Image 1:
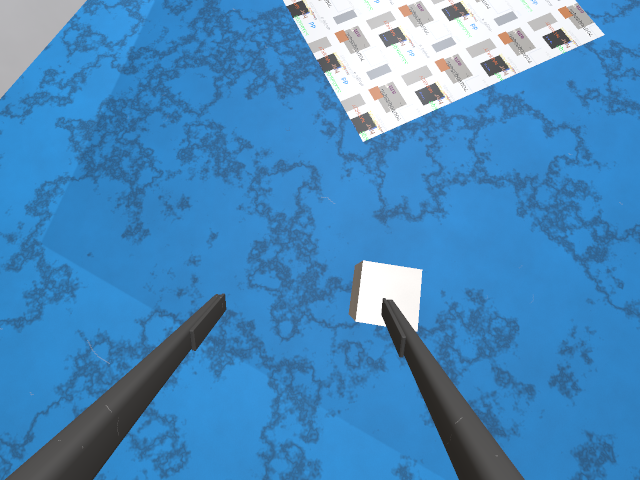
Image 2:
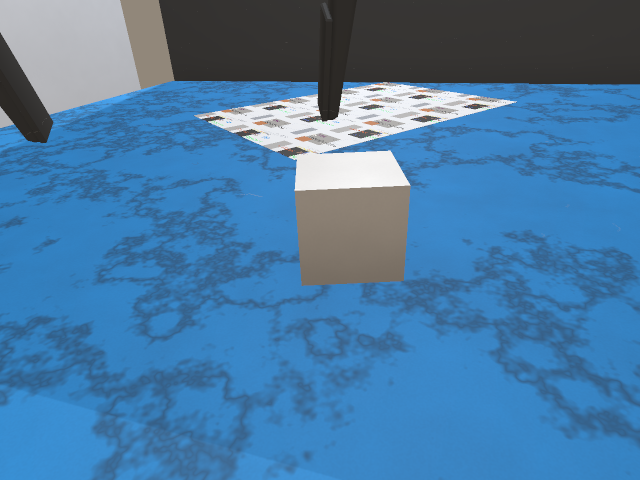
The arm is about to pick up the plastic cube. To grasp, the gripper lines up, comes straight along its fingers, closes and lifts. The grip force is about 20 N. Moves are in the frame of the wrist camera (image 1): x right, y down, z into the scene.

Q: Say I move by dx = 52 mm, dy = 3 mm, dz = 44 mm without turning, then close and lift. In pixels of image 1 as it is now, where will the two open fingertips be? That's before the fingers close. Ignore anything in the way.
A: [313, 290] and [433, 294]

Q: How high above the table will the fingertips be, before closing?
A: 23 mm

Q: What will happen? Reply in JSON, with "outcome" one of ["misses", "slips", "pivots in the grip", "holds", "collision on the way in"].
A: {"outcome": "holds"}
